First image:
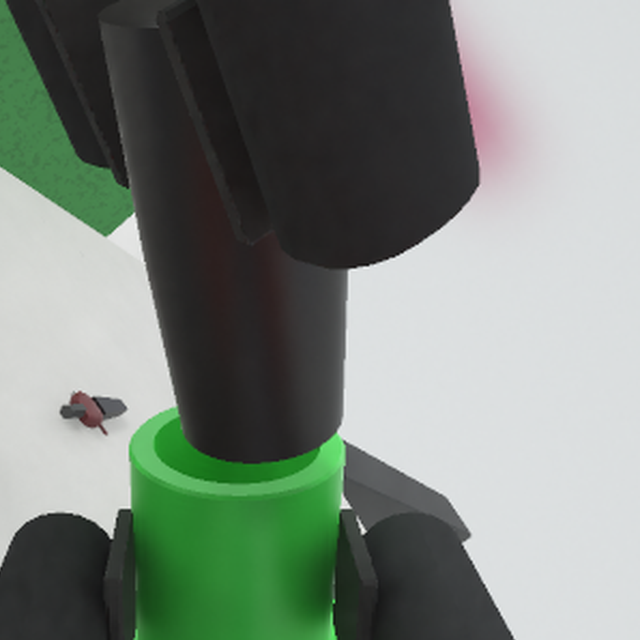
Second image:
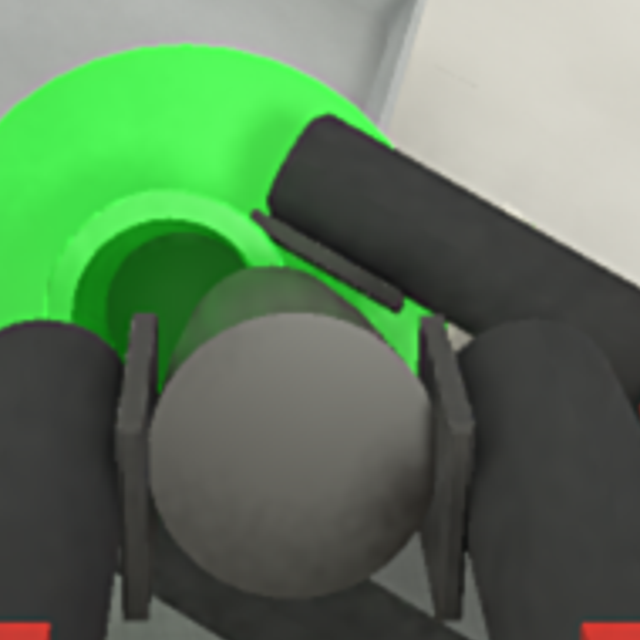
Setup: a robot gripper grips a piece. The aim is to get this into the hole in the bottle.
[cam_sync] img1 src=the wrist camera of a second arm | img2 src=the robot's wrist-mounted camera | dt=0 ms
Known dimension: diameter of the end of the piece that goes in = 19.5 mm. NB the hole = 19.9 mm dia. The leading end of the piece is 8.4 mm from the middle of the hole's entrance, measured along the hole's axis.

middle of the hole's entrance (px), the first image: (236,442)
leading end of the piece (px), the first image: (261,418)
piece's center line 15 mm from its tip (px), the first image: (249,286)
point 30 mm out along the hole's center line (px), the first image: (241,185)
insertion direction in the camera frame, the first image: [0.00, 0.86, 0.50]
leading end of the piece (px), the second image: (271,352)
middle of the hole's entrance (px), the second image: (168,315)
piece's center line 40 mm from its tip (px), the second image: (294,456)
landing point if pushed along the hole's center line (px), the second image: (269,349)
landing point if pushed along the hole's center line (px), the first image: (259,487)
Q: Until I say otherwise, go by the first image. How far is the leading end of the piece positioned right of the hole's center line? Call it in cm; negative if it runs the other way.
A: 0.3
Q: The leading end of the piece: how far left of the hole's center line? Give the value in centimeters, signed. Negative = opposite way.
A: -0.3
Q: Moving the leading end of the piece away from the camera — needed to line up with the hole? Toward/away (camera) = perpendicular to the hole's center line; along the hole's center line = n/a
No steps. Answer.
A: yes
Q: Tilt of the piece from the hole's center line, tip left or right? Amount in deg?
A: right, 6°
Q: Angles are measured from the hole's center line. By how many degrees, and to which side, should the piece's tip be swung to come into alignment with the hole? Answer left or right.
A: 6 degrees, left
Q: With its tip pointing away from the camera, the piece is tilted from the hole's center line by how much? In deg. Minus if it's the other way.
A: 5
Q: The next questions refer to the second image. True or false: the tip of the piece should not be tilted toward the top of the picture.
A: True
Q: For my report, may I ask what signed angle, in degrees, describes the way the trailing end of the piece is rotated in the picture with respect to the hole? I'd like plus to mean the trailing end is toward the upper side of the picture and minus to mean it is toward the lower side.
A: -8°
